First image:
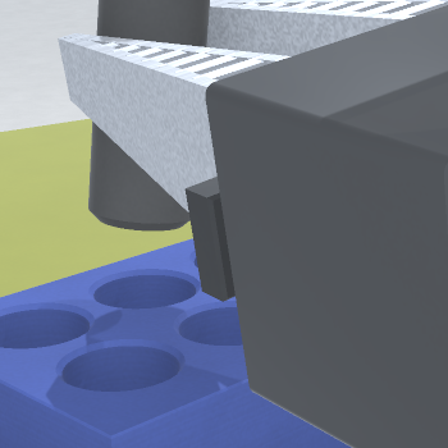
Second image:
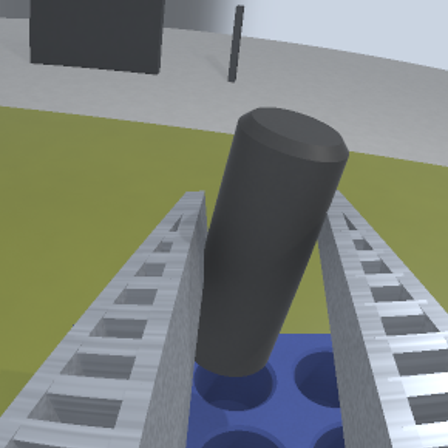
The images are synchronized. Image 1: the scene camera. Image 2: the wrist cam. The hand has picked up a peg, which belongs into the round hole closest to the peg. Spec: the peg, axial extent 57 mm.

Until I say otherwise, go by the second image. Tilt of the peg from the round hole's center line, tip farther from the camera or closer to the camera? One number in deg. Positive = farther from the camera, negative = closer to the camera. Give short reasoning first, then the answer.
If it were straight, the peg would be seen about 44° from end-on
It's seen about 46° from end-on
Its upper end leans 46 - 44 = 2° farther from the camera, so its tip points closer to the camera
Answer: -2
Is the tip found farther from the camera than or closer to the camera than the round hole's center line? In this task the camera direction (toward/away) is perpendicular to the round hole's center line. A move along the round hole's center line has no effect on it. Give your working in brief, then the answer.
The second image: tip at [224, 348], round hole at [233, 377]
The first image: tip at [141, 220], round hole at [144, 288]
Let g be the gap along the axis, d the offset away from the second image's camera, and s the offset to the right in the second image
s ≈ -3.2 mm
In the second image it looks 6.7 mm out along the axis: 0.65 g + 0.76 d + 0.01 s = 6.7
In the first image it looks 13.7 mm out along the axis: 0.93 g + 0.31 d + 0.17 s = 13.7
Solving: g = 17.3 mm, d = -5.9 mm
Answer: Closer
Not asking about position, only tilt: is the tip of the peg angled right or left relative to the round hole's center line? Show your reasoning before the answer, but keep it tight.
Tip at [224, 348]
50 mm back along its center line: [286, 159]
If it were straight, that would be at [247, 154]
The difference has a component of 39.5 px right
At about 5.43 px/mm, that's 39.5 / 5.43 = 7.3 mm
Its upper end leans asin(7.3 / 50) = 8° that way, so its tip points left
Answer: Left
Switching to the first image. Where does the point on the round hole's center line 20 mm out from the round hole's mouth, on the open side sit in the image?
[139, 198]
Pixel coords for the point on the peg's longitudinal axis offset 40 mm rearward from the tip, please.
[153, 21]
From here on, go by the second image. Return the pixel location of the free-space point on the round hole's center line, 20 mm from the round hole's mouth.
[241, 325]
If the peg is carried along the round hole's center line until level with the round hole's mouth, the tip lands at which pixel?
[219, 393]
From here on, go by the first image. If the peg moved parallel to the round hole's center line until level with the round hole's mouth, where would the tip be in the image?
[146, 299]
